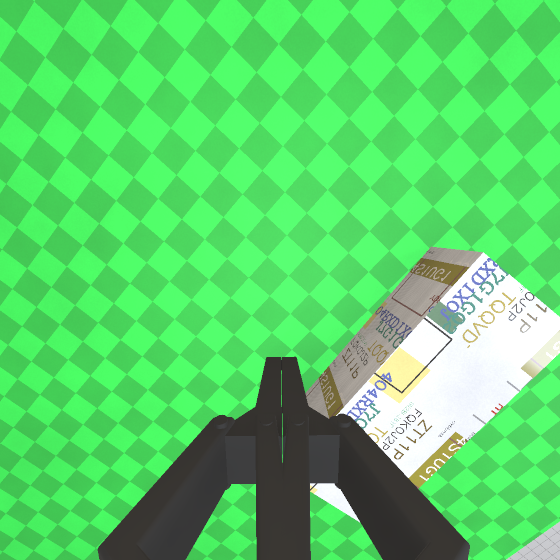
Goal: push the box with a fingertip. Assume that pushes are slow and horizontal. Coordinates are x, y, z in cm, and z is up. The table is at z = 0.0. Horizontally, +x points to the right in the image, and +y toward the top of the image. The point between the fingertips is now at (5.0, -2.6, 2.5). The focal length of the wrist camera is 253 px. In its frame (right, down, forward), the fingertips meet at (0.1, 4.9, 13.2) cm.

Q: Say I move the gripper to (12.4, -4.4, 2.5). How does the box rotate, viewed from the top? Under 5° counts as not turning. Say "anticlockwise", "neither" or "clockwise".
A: anticlockwise
